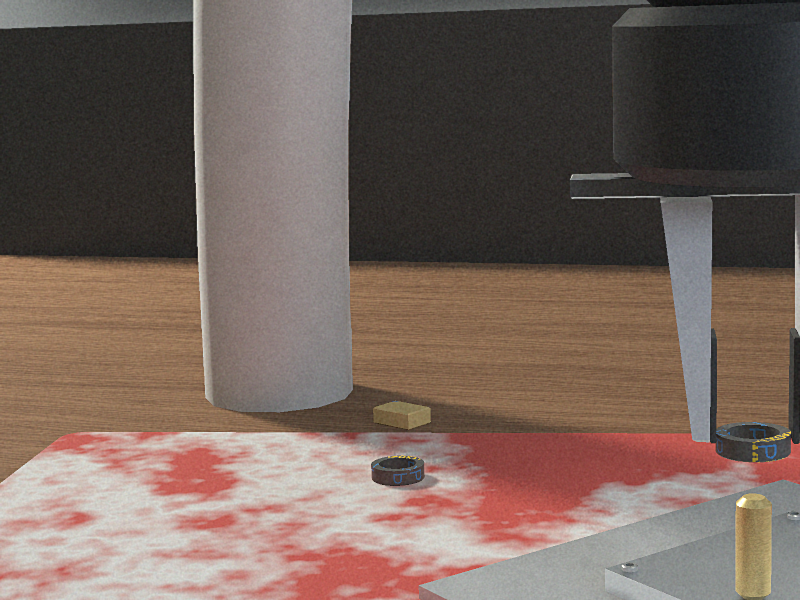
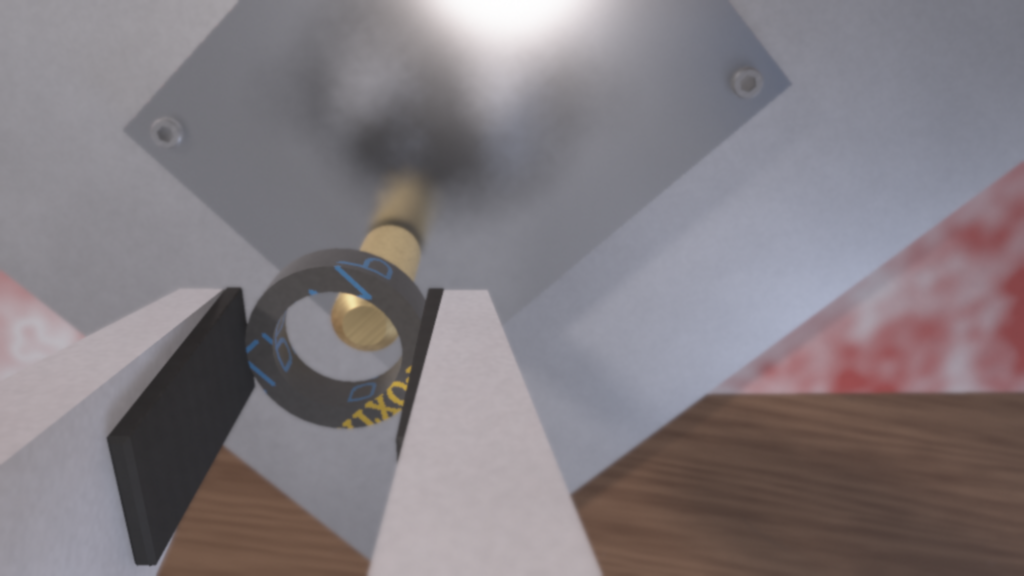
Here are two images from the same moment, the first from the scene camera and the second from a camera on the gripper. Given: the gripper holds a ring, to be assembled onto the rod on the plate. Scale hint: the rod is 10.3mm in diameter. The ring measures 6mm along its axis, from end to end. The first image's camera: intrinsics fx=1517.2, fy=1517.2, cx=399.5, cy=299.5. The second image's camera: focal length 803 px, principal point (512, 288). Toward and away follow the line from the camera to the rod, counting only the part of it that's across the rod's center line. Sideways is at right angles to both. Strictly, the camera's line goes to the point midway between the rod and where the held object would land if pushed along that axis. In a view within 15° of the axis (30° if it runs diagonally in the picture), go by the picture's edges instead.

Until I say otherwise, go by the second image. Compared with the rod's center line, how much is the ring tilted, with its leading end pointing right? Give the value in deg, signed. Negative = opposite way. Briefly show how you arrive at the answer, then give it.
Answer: Leading end at (347, 328)
10 mm back along its center line: (330, 366)
If it were straight, that would be at (331, 366)
The difference has a component of 0.5 px left
At about 8.88 px/mm, that's 0.5 / 8.88 = 0.1 mm
Its back end leans asin(0.1 / 10) = 1° that way, so its leading end points right
=> 1
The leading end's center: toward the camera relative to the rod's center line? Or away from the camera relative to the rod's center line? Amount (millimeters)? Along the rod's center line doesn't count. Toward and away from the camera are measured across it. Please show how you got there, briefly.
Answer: The second image: leading end at (347, 328), rod at (364, 326)
The first image: leading end at (753, 452), rod at (753, 496)
Let g be the gap along the axis, d the offset away from the second image's camera, and s the offset to the right in the second image
s ≈ -2.0 mm
In the second image it looks 1.0 mm out along the axis: 0.47 g + 0.88 d + 0.02 s = 1.0
In the first image it looks 13.1 mm out along the axis: 0.95 g - 0.29 d - 0.1 s = 13.1
Solving: g = 12.0 mm, d = -5.2 mm
=> toward, 5.2 mm
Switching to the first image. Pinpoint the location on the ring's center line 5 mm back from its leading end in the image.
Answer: (753, 435)
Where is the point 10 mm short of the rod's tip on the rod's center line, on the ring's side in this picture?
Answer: (753, 464)
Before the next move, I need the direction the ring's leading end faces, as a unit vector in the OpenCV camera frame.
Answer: [0.04, 0.98, 0.18]
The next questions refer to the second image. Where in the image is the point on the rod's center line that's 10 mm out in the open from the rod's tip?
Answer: (352, 359)
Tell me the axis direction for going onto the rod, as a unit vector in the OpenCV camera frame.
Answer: [-0.01, -0.40, 0.92]
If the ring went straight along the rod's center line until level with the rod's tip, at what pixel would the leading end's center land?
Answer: (362, 290)
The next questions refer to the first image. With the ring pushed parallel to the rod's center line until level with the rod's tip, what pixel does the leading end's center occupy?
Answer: (752, 490)
